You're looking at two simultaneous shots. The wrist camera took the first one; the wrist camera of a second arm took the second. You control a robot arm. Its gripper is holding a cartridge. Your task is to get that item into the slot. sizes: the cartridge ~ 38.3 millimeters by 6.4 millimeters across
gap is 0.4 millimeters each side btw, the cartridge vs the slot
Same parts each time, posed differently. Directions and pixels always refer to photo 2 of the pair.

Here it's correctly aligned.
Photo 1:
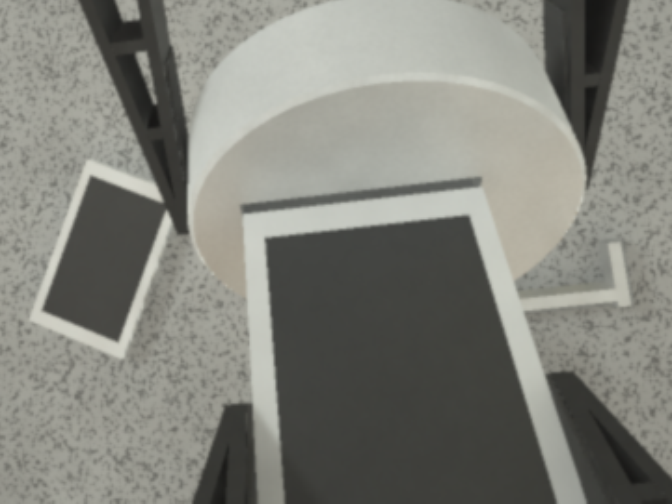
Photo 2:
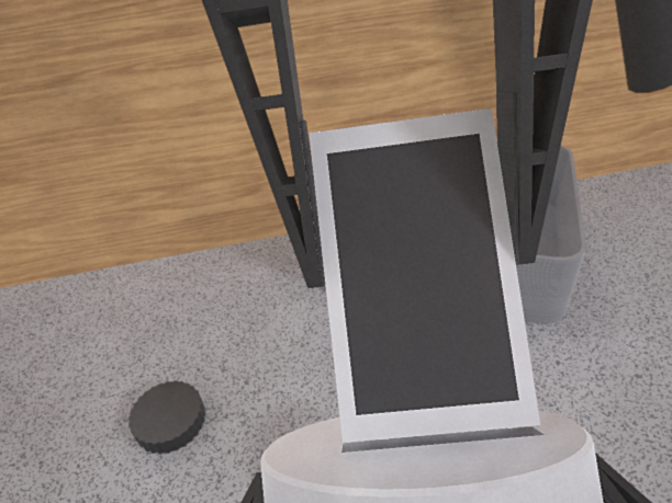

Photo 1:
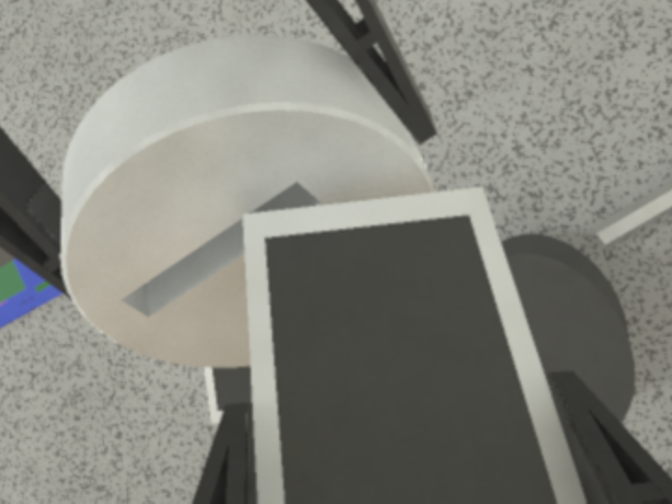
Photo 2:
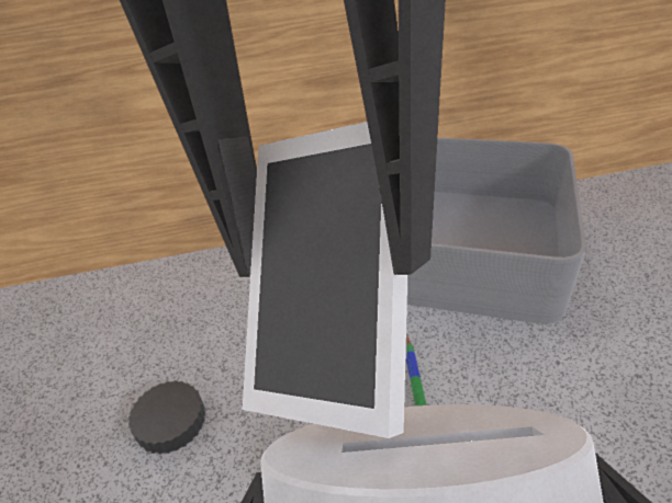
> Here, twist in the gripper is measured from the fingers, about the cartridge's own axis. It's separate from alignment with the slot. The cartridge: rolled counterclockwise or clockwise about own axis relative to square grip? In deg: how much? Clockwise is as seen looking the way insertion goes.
0°
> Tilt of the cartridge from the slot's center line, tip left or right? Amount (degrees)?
9° left
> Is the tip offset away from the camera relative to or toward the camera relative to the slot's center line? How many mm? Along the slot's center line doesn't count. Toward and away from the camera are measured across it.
5.7 mm away
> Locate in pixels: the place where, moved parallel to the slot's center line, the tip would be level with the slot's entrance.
(318, 443)

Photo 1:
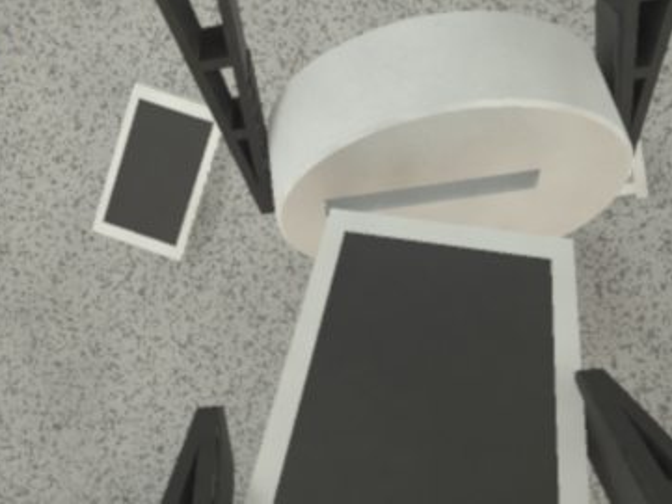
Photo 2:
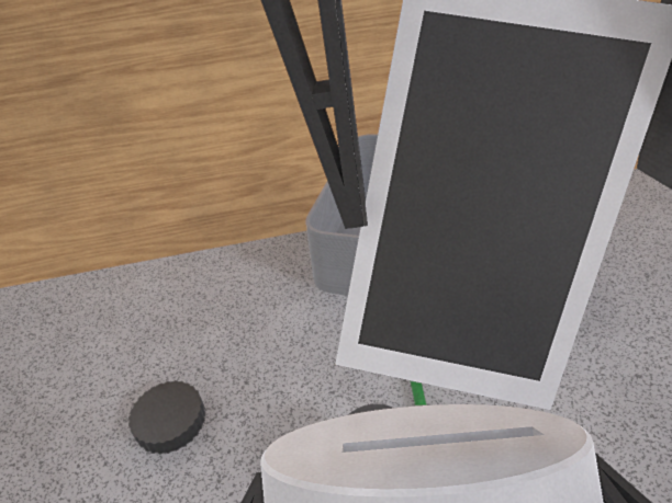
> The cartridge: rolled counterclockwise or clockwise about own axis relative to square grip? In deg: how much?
3° clockwise
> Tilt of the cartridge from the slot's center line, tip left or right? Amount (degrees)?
19° left
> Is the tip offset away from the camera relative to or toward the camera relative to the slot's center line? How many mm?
10.0 mm toward
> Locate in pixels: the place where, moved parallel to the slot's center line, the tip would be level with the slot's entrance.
(449, 452)

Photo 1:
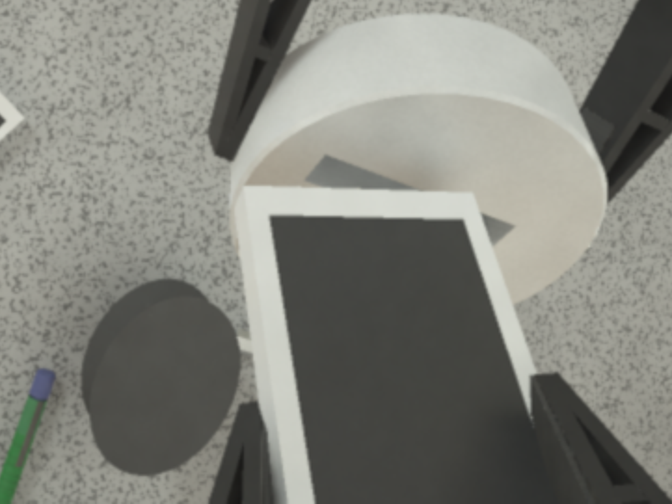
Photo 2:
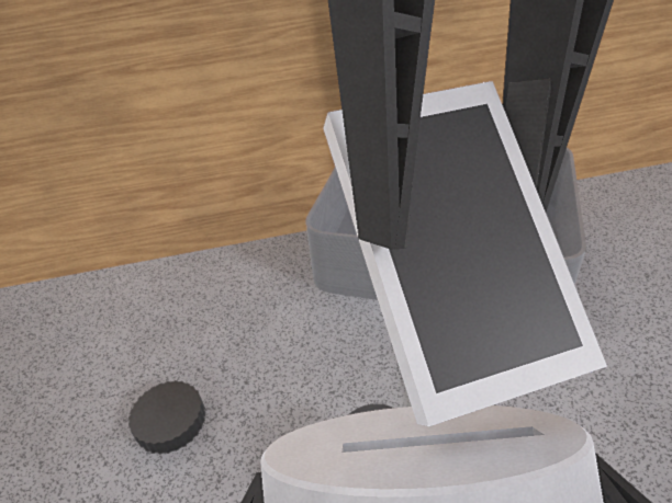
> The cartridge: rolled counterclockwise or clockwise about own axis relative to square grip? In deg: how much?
20° clockwise
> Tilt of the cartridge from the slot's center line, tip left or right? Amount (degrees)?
11° right
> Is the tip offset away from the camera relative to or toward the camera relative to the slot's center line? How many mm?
0.9 mm toward
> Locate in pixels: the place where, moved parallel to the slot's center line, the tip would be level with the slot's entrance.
(519, 437)

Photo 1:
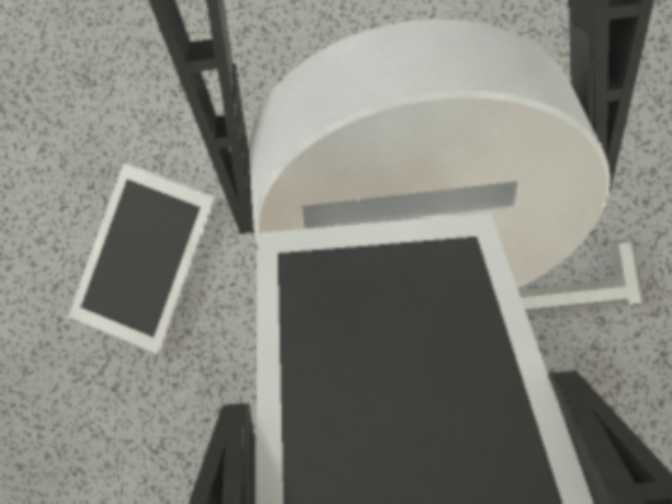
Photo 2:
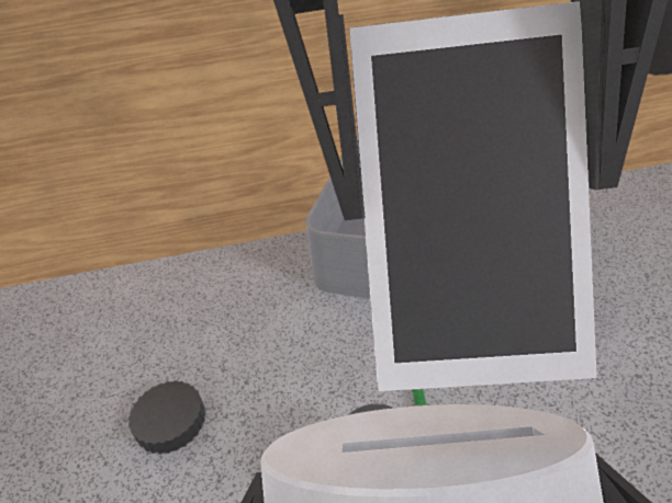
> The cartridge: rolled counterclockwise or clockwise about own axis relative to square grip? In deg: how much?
0°
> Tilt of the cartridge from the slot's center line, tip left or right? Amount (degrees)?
4° left
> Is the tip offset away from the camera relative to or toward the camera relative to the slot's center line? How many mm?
7.3 mm toward
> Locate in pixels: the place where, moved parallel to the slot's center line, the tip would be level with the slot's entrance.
(491, 447)

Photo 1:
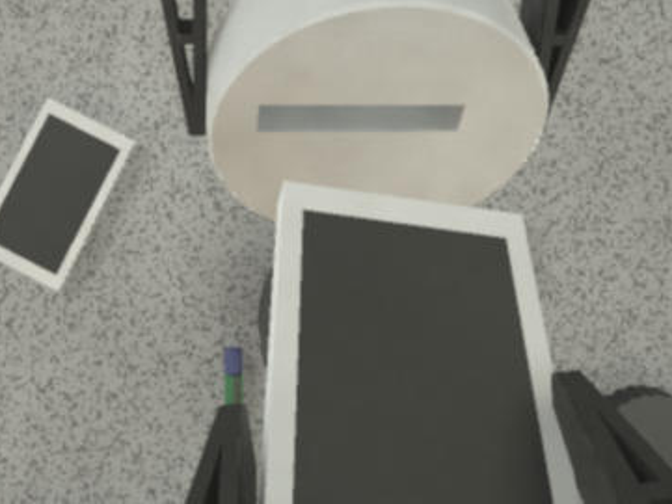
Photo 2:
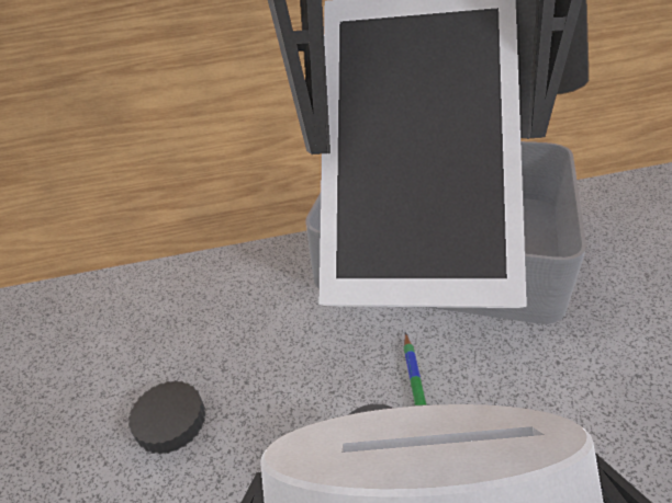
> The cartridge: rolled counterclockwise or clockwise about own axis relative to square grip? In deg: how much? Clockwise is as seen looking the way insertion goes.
14° clockwise
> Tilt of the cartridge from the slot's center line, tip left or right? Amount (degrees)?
7° left
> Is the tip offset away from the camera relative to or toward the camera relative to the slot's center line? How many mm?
6.6 mm toward
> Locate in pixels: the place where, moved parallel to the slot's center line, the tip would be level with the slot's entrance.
(437, 448)
